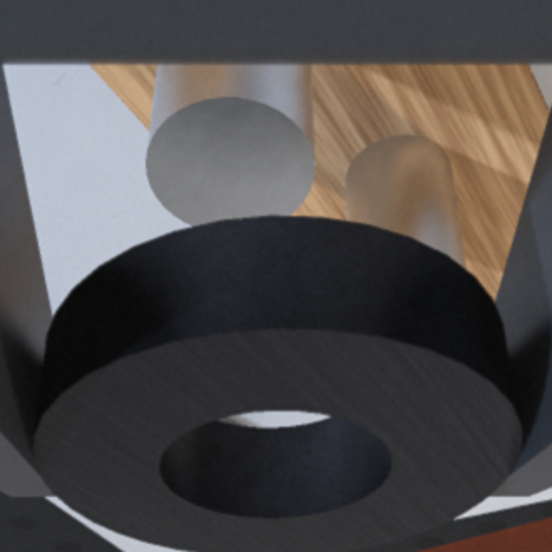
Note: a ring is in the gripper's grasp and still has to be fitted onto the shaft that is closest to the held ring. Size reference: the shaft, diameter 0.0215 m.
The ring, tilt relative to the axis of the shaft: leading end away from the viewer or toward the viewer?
toward
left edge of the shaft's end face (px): [145, 169]
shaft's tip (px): [230, 171]
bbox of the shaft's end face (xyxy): [145, 97, 314, 234]
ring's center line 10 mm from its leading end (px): [274, 458]
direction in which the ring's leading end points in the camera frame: [0.00, -0.89, 0.46]
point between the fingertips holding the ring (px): [268, 448]
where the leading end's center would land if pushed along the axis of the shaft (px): [274, 150]

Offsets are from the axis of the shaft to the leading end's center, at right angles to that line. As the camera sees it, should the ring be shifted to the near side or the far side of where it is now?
the far side
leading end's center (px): [272, 372]
